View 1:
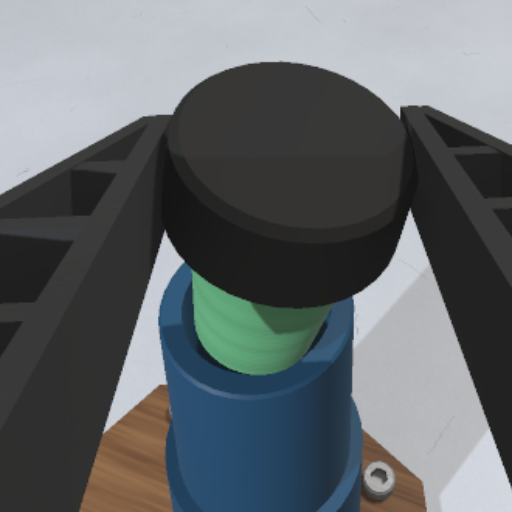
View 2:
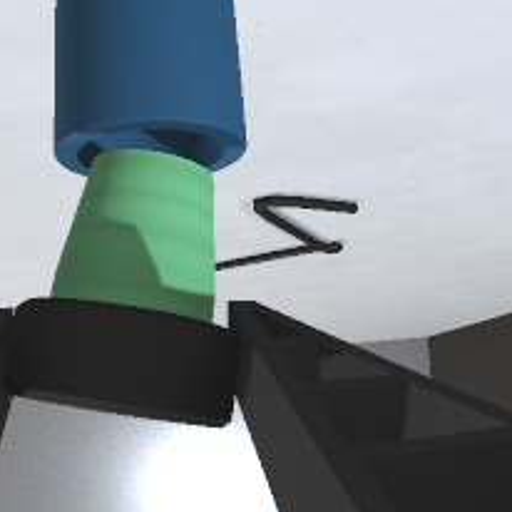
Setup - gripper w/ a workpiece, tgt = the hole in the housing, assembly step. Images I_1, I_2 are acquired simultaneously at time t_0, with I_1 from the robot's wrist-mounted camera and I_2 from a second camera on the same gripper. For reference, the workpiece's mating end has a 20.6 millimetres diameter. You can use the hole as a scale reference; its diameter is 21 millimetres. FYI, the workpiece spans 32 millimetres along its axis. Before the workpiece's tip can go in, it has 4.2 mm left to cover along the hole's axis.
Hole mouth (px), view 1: [256, 304]
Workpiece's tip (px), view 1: [255, 317]
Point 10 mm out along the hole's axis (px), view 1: [254, 254]
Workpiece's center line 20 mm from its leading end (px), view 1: [280, 209]
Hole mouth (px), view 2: [150, 155]
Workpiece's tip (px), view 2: [152, 172]
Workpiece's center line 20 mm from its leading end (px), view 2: [129, 320]
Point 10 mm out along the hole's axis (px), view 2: [153, 224]
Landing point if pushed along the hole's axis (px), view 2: [151, 142]
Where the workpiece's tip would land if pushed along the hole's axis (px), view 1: [256, 337]
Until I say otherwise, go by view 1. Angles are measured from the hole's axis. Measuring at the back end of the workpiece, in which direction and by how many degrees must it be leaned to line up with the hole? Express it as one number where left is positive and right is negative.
+11°
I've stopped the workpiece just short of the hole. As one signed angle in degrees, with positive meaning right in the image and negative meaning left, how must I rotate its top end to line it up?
-11°
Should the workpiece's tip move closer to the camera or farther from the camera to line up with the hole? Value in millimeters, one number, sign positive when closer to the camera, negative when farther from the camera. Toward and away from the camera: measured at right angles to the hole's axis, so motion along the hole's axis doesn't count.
-5.2
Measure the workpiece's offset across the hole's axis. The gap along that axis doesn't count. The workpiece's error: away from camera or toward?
Toward the camera.
